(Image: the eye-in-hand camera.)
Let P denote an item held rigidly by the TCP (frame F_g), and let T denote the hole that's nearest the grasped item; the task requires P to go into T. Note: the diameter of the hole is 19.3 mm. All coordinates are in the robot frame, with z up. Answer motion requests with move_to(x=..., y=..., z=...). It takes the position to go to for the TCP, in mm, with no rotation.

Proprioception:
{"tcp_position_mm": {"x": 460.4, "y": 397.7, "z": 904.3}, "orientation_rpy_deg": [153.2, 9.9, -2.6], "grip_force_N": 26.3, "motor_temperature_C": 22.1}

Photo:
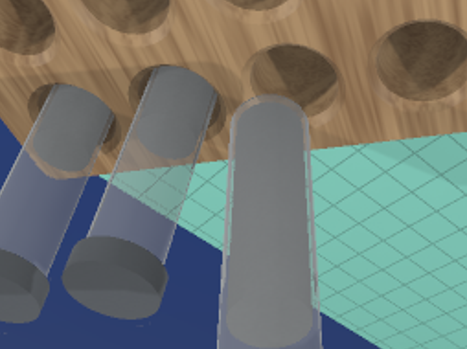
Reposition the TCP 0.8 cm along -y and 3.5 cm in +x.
move_to(x=495.4, y=389.7, z=904.3)

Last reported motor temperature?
22.1 C
